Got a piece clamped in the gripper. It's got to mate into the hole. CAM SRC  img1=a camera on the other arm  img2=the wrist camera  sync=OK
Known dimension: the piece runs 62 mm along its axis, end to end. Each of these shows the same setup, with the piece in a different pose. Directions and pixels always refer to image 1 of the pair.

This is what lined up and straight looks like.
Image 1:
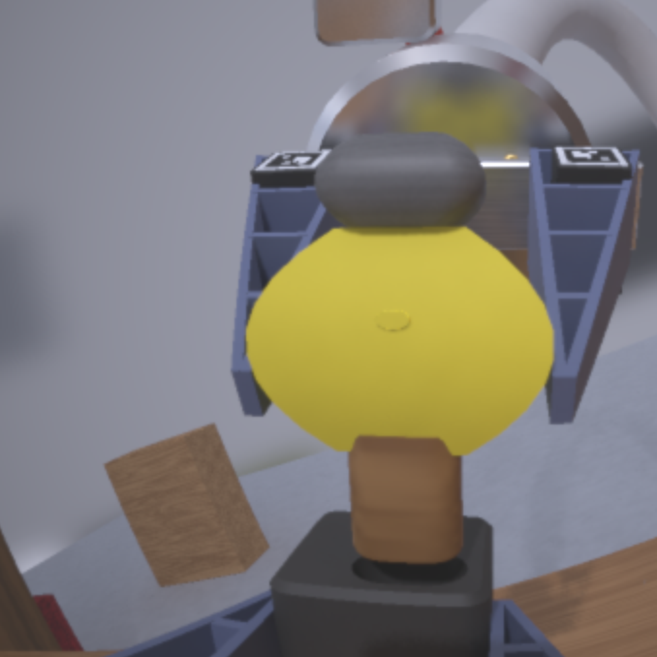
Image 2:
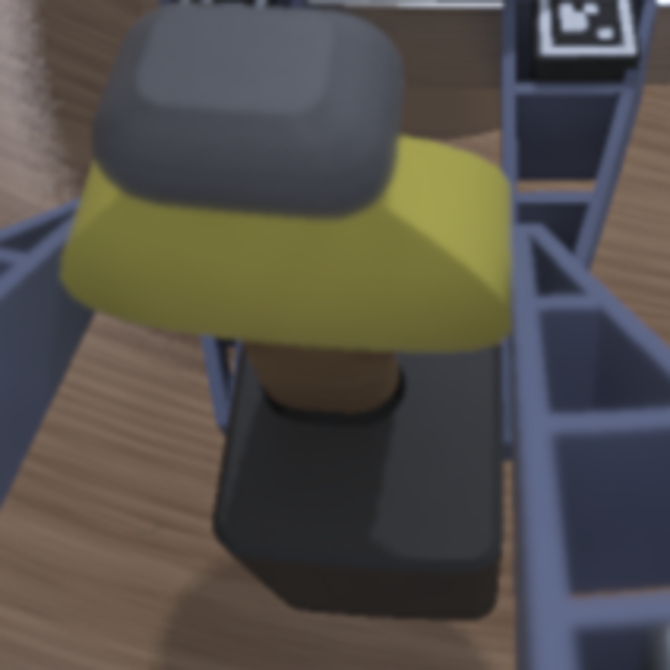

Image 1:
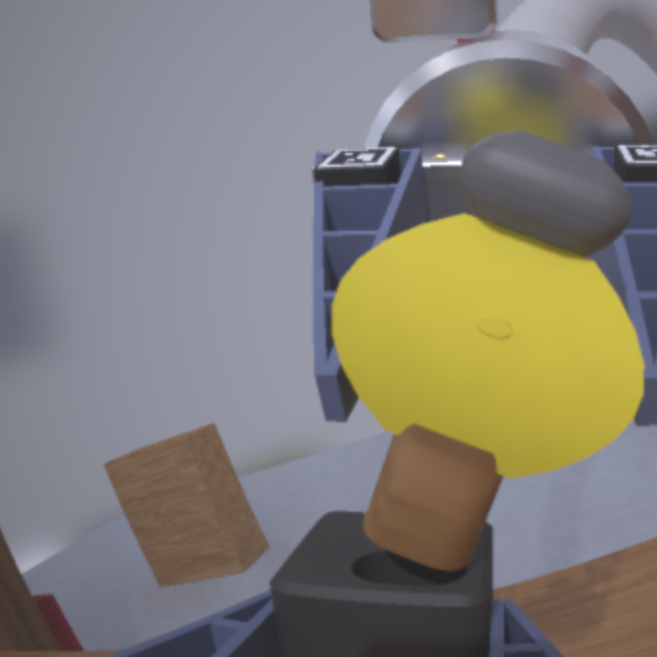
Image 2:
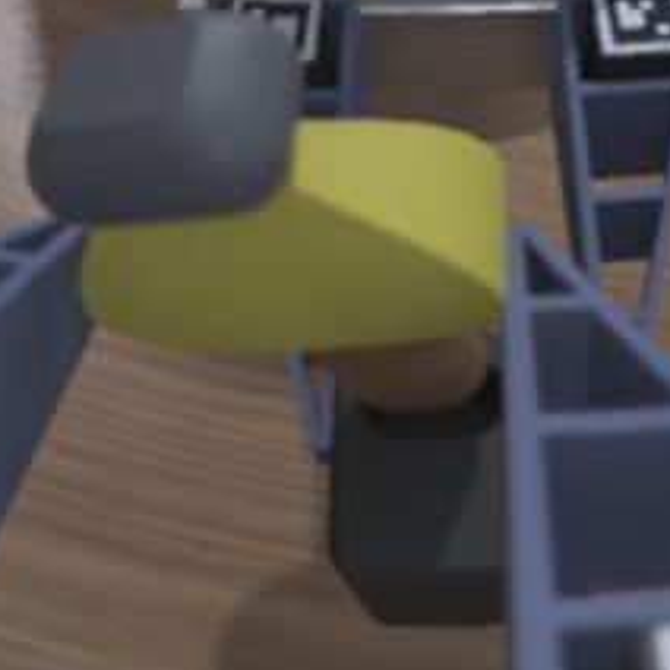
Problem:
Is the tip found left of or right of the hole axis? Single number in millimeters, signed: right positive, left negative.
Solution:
1
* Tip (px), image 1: (414, 544)
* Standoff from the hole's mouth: 5 mm

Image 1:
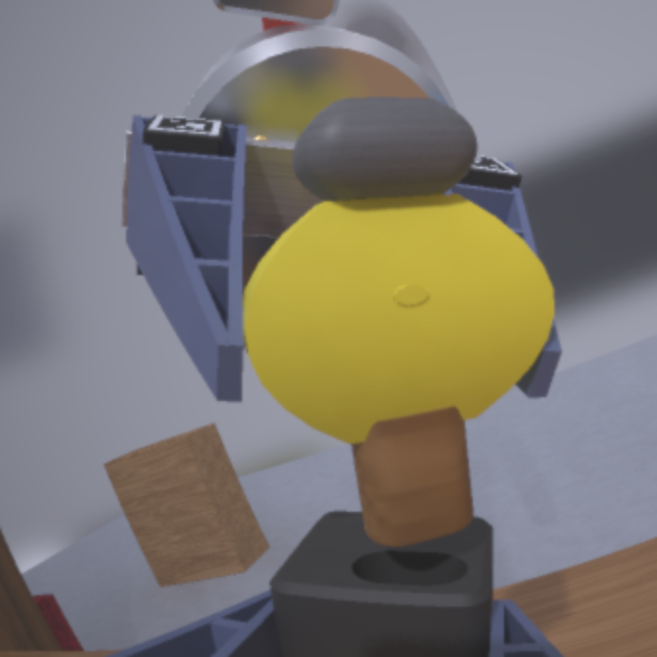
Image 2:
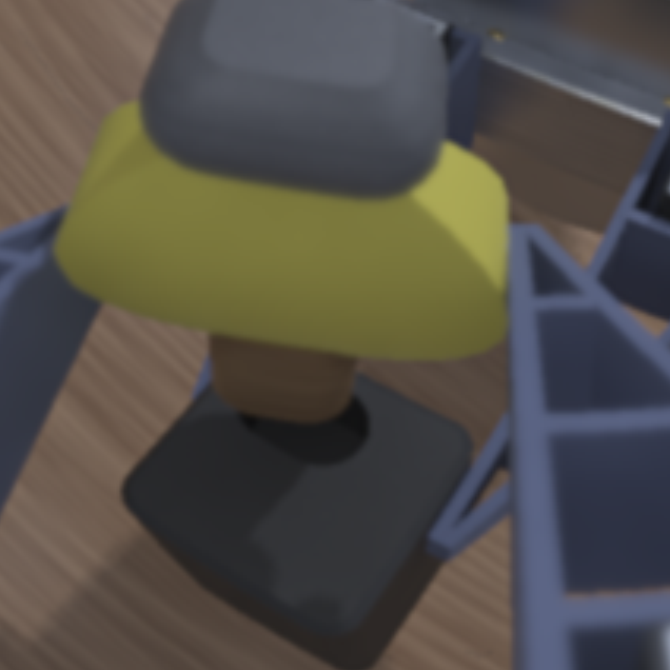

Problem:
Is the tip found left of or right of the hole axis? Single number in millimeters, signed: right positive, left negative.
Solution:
2
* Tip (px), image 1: (420, 524)
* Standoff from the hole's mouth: 8 mm

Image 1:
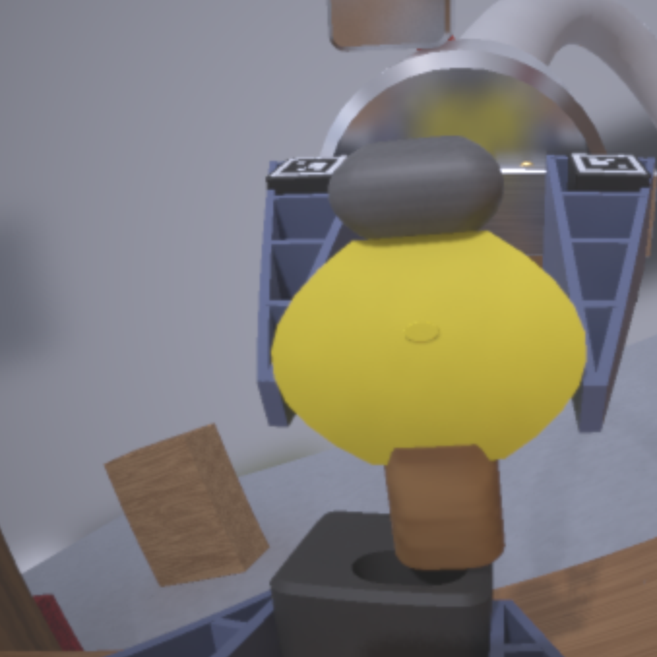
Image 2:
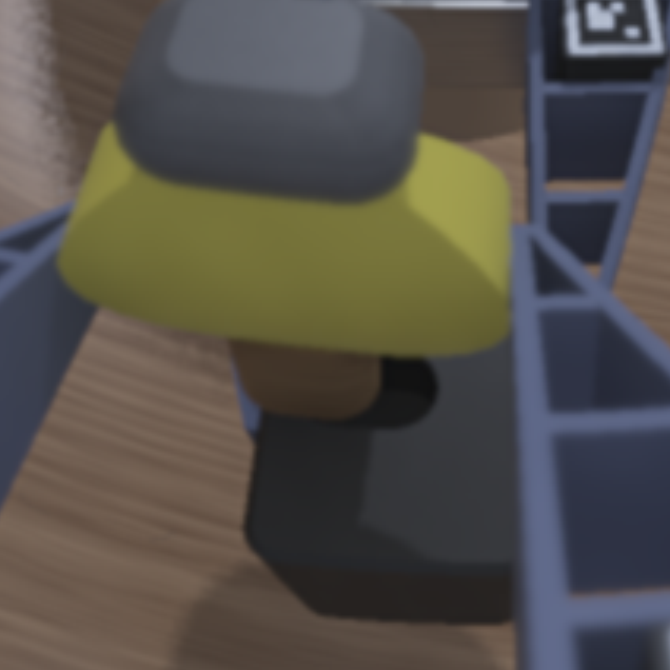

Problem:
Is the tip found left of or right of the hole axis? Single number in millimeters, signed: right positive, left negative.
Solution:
7
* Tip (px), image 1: (450, 553)
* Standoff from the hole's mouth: 2 mm
